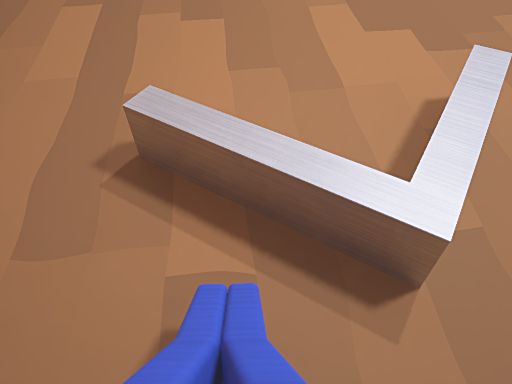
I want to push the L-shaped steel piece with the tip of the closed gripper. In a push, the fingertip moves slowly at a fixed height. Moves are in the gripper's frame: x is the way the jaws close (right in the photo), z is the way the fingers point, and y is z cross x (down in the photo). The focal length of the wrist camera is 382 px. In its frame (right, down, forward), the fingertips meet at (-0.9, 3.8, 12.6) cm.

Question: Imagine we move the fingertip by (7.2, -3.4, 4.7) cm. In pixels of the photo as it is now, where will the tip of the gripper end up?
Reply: (401, 175)

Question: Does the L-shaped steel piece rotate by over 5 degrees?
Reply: Yes.

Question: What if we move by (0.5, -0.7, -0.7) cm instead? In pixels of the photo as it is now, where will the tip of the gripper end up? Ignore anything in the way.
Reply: (242, 298)

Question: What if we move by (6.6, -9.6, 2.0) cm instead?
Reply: (424, 1)

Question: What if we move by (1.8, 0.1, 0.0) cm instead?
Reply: (284, 308)
